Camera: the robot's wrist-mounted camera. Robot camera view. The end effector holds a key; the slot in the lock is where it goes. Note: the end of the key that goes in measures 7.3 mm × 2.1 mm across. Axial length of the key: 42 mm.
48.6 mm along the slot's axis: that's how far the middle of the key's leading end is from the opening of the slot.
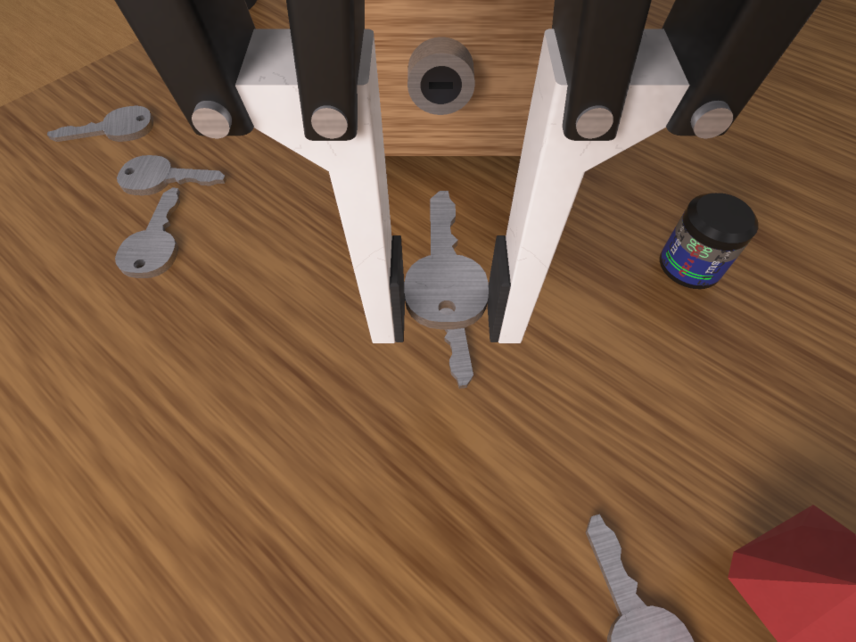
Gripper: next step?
It's lined up and straight, so guide it straight in.
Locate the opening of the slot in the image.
[441, 85]
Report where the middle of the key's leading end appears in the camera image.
[443, 193]
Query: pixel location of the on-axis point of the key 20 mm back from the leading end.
[445, 250]
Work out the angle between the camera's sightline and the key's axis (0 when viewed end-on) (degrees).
44
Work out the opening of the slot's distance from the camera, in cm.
18.3 cm
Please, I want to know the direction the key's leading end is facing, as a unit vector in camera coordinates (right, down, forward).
[0.00, -0.84, 0.54]
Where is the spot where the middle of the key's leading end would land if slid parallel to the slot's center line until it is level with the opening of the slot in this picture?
[441, 85]
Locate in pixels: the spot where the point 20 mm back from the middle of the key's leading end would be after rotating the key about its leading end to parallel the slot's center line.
[445, 250]
